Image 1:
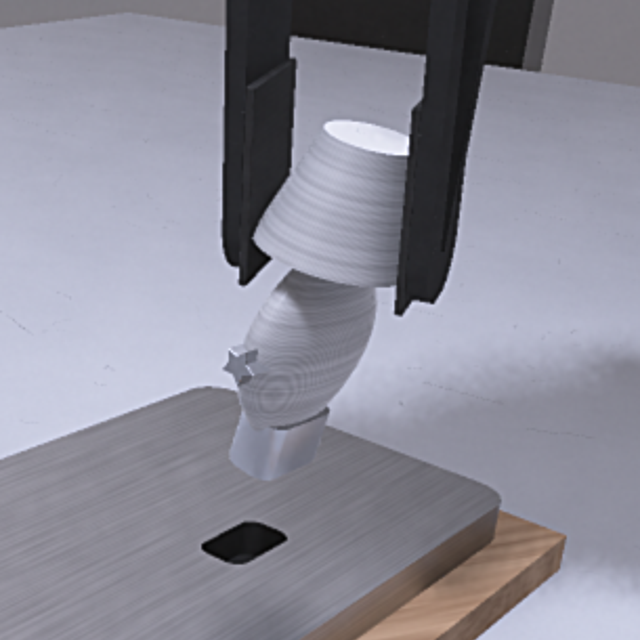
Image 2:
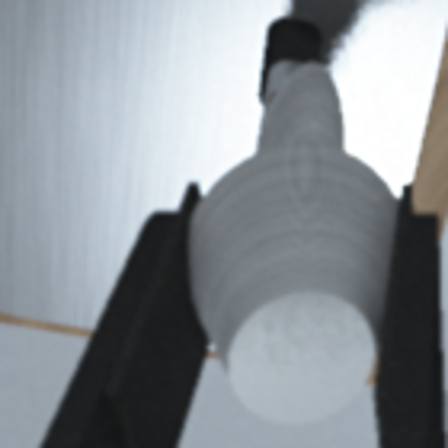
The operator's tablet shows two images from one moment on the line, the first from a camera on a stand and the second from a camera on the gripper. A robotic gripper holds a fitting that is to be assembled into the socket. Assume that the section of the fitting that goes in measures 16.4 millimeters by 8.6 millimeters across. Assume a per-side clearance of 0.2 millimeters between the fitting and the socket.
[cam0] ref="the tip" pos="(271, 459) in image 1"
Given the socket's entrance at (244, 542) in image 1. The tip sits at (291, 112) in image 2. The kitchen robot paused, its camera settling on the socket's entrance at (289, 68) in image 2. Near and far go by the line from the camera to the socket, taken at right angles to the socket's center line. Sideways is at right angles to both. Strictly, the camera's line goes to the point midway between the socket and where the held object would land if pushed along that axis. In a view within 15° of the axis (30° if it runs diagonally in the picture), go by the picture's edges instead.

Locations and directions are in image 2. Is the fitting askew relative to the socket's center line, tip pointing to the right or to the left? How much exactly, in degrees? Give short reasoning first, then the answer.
Tip at (291, 112)
50 mm back along its center line: (300, 323)
If it were straight, that would be at (220, 312)
The difference has a component of 78.7 px to the right
At about 9.81 px/mm, that's 78.7 / 9.81 = 8.0 mm
Its tail end leans asin(8.0 / 50) = 9° that way, so its tip points to the left
Answer: 9° left

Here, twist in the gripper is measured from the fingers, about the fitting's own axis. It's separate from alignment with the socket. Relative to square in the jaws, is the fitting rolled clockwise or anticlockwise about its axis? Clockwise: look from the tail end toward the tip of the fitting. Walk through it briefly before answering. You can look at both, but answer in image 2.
Across its tip, its midline runs from (263, 107) to (319, 117)
Square in the fingers, that would run from (262, 114) to (319, 110)
So it's rolled about 16° clockwise
Answer: Clockwise

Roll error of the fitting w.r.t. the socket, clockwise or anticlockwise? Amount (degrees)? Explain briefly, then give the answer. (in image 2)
Across its tip, its midline runs from (263, 107) to (319, 117)
Matched to the socket, that would run from (262, 108) to (319, 116)
So it's rolled about 2° clockwise
Answer: 2° clockwise
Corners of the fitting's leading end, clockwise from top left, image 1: (223, 458), (279, 436), (317, 460), (262, 483)
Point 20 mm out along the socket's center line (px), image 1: (260, 431)
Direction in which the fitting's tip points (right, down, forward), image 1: [-0.23, 0.90, 0.37]
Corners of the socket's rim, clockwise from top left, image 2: (267, 12), (325, 25), (309, 120), (254, 109)
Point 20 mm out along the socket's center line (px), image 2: (268, 120)
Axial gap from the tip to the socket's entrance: 16.1 mm
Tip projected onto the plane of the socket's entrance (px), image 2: (305, 70)
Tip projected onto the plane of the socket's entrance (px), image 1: (258, 547)
